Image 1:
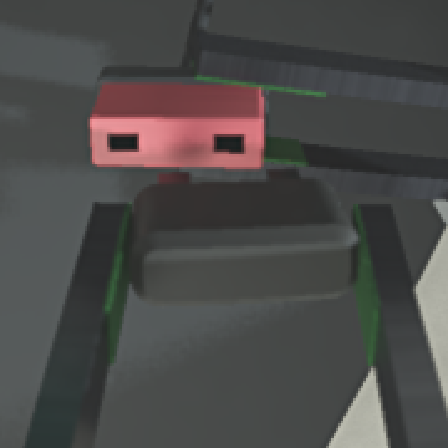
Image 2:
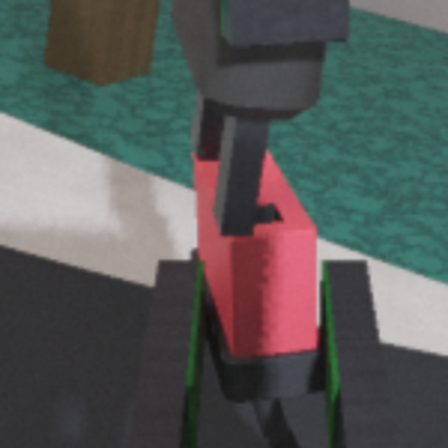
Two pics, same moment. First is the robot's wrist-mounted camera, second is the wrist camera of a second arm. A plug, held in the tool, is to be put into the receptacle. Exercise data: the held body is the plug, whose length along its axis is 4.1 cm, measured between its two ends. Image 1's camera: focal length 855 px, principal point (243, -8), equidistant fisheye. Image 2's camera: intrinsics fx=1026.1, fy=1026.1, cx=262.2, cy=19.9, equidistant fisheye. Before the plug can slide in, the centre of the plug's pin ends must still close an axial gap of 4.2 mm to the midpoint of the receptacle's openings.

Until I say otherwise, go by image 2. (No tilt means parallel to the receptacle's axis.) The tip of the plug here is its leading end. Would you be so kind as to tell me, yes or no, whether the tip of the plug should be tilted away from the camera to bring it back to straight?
No

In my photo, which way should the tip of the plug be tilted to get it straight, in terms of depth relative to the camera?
Toward the camera

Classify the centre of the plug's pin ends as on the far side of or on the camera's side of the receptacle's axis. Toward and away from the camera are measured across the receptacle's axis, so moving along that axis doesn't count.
camera's side

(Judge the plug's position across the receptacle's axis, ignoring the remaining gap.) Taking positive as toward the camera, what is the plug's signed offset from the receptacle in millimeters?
+11.6 mm

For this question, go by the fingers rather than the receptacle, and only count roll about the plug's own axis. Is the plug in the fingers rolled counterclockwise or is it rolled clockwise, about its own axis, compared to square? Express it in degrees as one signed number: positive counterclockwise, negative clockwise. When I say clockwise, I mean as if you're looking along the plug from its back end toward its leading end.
0
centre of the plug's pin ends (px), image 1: (228, 178)
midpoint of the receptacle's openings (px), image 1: (176, 143)
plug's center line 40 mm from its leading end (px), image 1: (247, 269)
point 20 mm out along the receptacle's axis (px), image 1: (168, 193)
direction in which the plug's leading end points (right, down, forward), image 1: [-0.09, -0.16, 0.98]
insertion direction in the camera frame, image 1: [0.00, -0.31, 0.95]
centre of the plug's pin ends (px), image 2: (218, 187)
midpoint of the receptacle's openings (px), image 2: (248, 185)
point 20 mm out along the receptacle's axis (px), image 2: (244, 49)
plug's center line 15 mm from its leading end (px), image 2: (233, 80)
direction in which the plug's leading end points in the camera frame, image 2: [-0.14, 0.95, 0.26]
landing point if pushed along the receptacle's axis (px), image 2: (219, 217)
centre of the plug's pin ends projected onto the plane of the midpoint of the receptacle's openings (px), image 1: (228, 168)

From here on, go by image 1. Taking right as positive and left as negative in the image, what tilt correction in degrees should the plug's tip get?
5°

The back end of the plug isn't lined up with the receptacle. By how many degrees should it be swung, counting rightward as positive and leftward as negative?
-5°

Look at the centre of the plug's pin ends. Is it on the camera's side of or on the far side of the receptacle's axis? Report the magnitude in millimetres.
far side, 4.8 mm

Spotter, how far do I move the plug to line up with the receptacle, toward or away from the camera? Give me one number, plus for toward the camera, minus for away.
+4.8 mm
